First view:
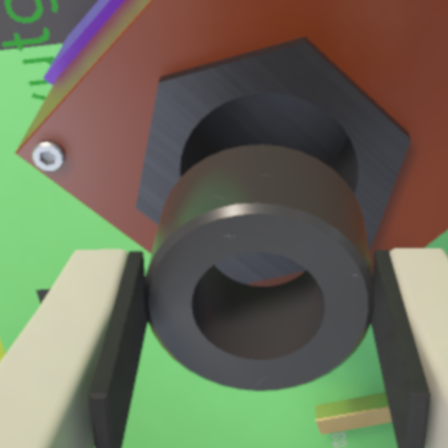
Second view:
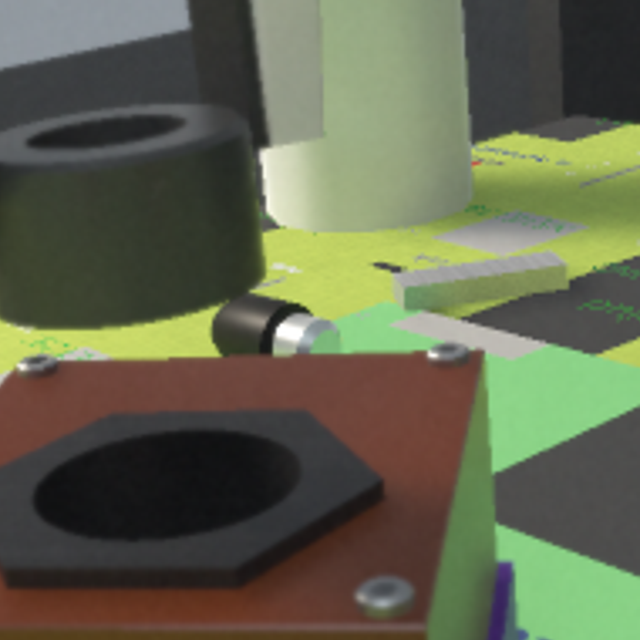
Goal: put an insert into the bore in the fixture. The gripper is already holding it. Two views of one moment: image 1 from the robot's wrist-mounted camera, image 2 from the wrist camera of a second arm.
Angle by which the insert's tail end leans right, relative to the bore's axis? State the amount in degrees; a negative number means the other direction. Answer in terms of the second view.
-1.0
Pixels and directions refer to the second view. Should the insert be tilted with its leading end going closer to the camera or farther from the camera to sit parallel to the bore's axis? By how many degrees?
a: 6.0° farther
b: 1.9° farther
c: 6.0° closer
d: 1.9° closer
b
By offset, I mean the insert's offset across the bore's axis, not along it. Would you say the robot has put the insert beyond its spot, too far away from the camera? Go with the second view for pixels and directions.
Yes
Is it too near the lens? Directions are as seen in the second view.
No
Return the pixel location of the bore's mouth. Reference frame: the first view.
(268, 175)
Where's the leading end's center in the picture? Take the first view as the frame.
(261, 237)
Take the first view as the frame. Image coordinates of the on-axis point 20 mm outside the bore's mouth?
(266, 227)
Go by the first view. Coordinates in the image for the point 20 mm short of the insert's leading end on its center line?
(258, 303)
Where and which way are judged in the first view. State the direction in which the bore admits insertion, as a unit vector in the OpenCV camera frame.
[0.04, -0.54, 0.84]
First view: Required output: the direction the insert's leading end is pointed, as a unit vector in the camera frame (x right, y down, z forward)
[0.04, -0.51, 0.86]
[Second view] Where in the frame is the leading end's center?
(128, 287)
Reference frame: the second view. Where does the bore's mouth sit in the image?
(167, 481)
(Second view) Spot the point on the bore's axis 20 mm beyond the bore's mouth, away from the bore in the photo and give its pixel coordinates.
(150, 345)
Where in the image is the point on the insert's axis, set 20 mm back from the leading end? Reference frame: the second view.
(107, 140)
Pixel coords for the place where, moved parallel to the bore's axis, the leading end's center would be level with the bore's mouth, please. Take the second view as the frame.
(153, 476)
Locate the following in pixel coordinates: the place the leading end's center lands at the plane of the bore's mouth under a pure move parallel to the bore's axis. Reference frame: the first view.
(265, 162)
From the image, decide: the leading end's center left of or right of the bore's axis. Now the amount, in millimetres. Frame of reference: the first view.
Left, 0.7 mm
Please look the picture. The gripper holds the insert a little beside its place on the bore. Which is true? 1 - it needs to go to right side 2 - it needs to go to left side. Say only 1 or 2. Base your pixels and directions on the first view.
1
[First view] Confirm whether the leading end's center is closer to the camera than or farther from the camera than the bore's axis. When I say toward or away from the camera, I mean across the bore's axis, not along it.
Closer
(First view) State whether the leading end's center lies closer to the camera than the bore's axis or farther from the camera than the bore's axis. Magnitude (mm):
Closer, 2.9 mm
